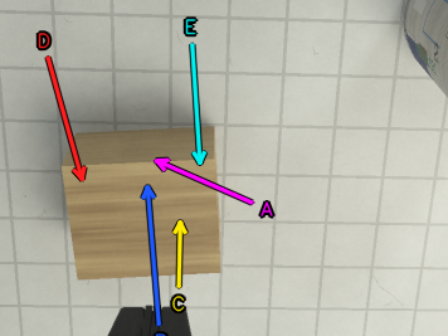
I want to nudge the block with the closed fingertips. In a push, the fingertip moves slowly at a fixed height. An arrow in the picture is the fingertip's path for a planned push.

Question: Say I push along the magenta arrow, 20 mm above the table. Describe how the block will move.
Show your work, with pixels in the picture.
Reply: The push goes from (251, 202) to (156, 160).
In the picture, it goes mostly left.
The center of mass is at (147, 201).
The push's line passes above the center of mass.
Pushing left, above the center of mass, turns it counterclockwise.
Answer: It slides, and turns counterclockwise by about 25° (seen from above).
